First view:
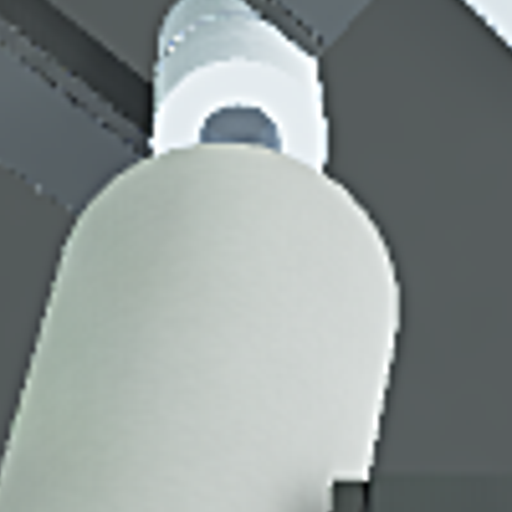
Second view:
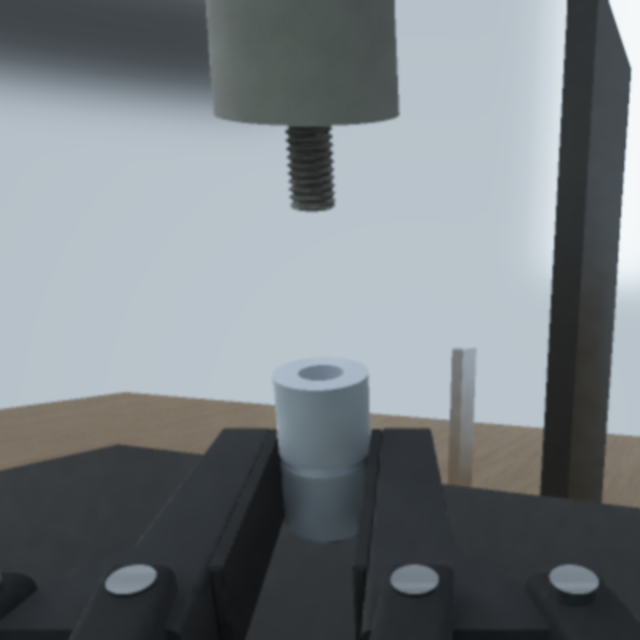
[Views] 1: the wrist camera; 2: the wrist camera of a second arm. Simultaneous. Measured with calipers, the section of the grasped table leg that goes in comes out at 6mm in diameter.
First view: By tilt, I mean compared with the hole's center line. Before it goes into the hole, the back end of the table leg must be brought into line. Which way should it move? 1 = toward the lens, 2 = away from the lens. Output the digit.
2
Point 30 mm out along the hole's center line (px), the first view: [244, 292]

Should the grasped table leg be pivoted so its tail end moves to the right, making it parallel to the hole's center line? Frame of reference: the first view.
Yes

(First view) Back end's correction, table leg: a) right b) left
a
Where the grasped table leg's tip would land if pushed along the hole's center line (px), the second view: [322, 372]
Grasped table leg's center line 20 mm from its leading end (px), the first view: [215, 358]
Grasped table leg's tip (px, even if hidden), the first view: [240, 253]
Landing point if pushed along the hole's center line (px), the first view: [236, 145]
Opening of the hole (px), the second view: [320, 372]
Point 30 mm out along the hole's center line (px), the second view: [307, 144]
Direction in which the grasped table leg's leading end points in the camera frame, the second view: [-0.02, 0.86, 0.51]
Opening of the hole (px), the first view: [239, 143]
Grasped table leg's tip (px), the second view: [312, 206]

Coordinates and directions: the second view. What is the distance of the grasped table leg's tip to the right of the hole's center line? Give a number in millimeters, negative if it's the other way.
0.2

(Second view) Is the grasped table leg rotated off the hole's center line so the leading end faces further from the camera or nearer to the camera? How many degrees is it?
6 degrees further
